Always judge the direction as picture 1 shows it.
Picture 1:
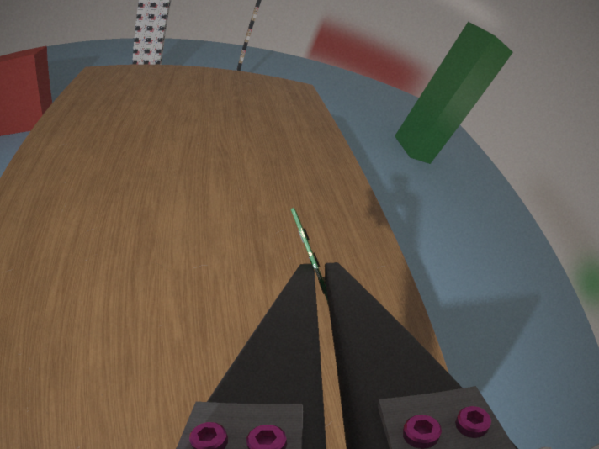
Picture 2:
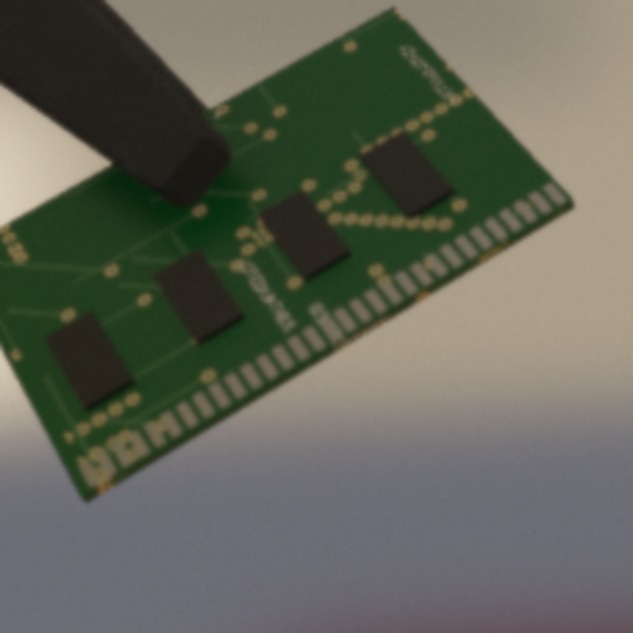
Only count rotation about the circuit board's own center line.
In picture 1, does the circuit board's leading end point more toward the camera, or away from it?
Away

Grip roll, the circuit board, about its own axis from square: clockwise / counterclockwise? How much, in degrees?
Counterclockwise, 19 degrees
